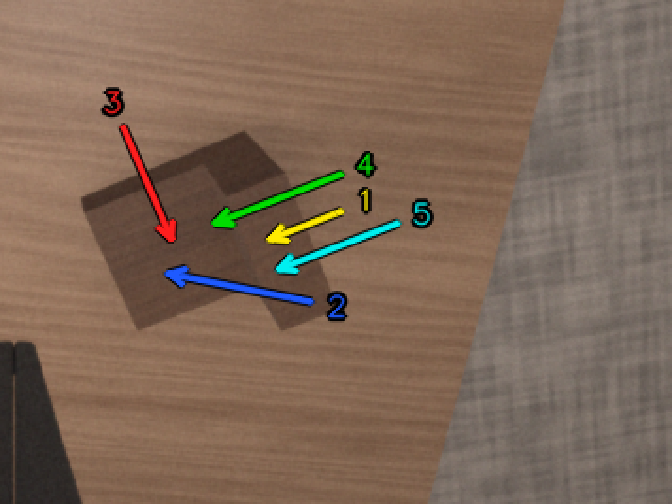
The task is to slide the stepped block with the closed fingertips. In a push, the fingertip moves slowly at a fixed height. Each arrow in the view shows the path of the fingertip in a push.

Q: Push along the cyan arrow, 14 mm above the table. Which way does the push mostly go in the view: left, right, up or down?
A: left

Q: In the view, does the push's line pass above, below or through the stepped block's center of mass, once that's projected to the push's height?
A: Below it

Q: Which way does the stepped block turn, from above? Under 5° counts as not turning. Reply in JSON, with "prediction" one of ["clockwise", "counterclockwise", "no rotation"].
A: {"prediction": "clockwise"}
